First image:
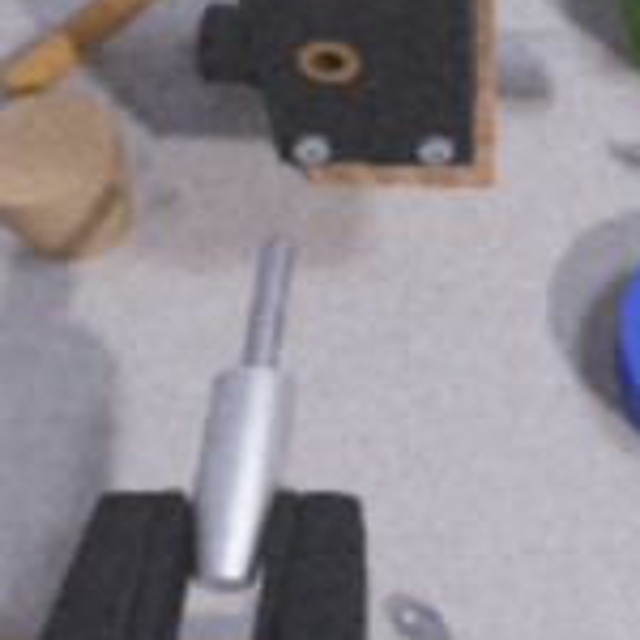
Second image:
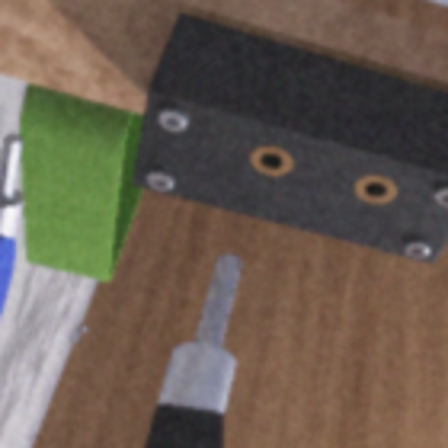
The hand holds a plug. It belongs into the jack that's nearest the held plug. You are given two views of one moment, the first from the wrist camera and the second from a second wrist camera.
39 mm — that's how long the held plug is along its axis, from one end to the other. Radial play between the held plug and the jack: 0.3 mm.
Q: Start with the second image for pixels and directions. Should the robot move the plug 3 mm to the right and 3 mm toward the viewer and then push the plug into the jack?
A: Not yet. That move goes the wrong way. Shift the plug 3 mm to the right and 3 mm away from the viewer. Then guide it straight in.

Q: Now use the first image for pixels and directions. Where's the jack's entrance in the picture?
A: [328, 62]

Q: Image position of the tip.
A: [279, 241]

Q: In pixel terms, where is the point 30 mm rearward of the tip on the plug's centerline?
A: [238, 495]

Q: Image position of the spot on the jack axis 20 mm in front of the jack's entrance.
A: [309, 189]

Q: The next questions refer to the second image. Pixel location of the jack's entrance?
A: [271, 161]

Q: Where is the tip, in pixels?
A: [230, 258]

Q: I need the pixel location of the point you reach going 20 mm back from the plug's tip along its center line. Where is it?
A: [200, 371]

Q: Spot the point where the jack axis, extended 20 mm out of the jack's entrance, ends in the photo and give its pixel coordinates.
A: [250, 247]

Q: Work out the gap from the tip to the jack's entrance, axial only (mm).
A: 25 mm

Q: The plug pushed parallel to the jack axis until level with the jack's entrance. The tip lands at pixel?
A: [260, 145]

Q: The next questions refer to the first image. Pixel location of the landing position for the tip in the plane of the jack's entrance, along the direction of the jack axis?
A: [306, 75]

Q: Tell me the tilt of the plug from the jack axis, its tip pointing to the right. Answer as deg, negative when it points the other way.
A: 0

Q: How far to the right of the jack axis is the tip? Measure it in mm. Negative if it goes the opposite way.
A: -3

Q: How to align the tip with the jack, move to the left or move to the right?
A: Right
